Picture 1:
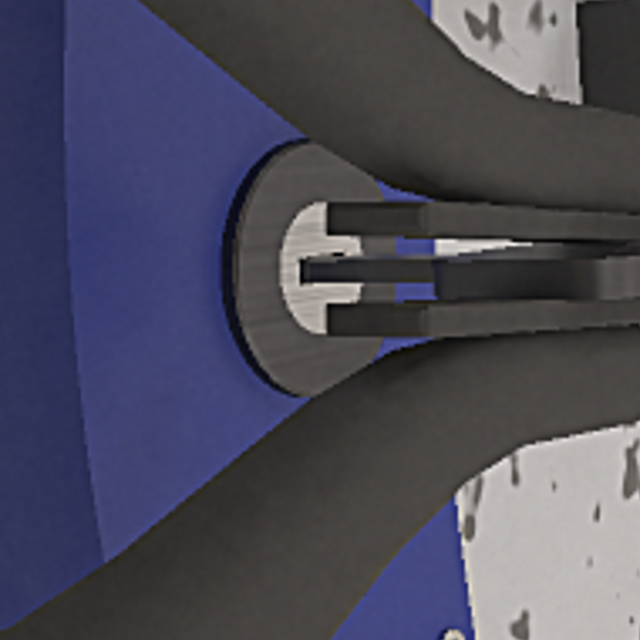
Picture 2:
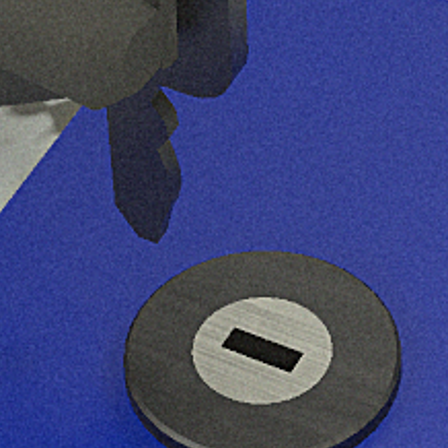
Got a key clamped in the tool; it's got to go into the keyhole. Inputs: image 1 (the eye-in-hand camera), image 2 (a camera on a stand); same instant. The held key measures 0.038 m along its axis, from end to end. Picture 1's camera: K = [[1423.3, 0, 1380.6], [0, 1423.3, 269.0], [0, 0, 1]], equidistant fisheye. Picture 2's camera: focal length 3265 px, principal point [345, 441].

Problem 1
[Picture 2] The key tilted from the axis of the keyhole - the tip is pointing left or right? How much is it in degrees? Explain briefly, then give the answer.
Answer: Tip at [153, 233]
10 mm back along its center line: [146, 150]
If it were straight, that would be at [146, 150]
The difference has a component of 0.3 px right
At about 12.05 px/mm, that's 0.3 / 12.05 = 0.0 mm
Its tail end leans asin(0.0 / 10) = 0° that way
=> 0 deg
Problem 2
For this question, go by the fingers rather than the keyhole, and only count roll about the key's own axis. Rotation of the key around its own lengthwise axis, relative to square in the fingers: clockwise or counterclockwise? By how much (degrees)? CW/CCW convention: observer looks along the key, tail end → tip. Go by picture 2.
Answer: counterclockwise, 5 deg
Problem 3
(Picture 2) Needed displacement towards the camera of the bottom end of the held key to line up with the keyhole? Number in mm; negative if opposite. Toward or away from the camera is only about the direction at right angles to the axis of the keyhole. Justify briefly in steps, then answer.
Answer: Picture 2: tip at [153, 233], keyhole at [262, 350]
Picture 1: tip at [308, 268], keyhole at [322, 268]
Let g be the gap along the axis, d the offset away from picture 2's camera, and s the offset to the right in picture 2
s ≈ -8.8 mm
In picture 2 it looks 10.3 mm out along the axis: 0.66 g + 0.76 d + 0.02 s = 10.3
In picture 1 it looks -1.2 mm out along the axis: 0.72 g - 0.41 d + 0.56 s = -1.2
Solving: g = 8.7 mm, d = 6.2 mm
=> 6.2
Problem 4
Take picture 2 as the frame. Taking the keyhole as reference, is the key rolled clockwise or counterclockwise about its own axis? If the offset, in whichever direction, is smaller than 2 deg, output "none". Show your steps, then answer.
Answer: Across its tip, its midline runs from [143, 229] to [162, 236]
Matched to the keyhole, that would run from [143, 229] to [162, 236]
So it's rolled about 0°
=> none
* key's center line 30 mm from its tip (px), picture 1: [585, 268]
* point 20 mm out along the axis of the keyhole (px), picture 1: [479, 268]
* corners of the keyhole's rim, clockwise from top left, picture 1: [298, 257], [344, 251], [346, 278], [299, 285]
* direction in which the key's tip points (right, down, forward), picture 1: [-1.00, 0.00, 0.02]
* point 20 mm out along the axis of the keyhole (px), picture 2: [255, 189]
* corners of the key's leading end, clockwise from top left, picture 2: [148, 222], [167, 229], [157, 243], [138, 236]
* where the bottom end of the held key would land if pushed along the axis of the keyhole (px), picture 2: [158, 301]
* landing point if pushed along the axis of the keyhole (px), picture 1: [244, 267]
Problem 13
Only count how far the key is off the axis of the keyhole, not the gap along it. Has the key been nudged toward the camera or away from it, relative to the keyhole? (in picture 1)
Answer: Toward it
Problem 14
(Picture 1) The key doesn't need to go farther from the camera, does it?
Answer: Yes, it does.
